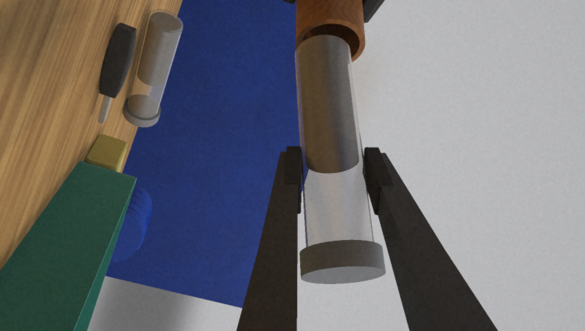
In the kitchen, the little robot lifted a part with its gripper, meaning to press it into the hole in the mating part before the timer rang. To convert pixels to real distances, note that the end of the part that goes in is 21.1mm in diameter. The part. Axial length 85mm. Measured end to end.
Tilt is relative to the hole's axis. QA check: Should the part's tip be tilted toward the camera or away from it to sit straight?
The tip should be tilted 3° away from the camera.
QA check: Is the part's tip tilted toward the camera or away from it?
The tip is tilted 3° toward the camera.
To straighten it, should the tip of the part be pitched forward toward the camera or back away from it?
The tip should be pitched back away from the camera.
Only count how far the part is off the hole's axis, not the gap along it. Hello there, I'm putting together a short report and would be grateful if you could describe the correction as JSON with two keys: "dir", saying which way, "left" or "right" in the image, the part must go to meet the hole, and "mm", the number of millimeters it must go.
{"dir": "right", "mm": 3}
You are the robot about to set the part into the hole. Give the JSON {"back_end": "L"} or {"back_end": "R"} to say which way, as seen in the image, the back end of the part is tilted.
{"back_end": "R"}
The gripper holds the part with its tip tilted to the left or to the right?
The tip is tilted to the left.
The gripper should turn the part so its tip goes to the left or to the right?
So the tip goes to the right.
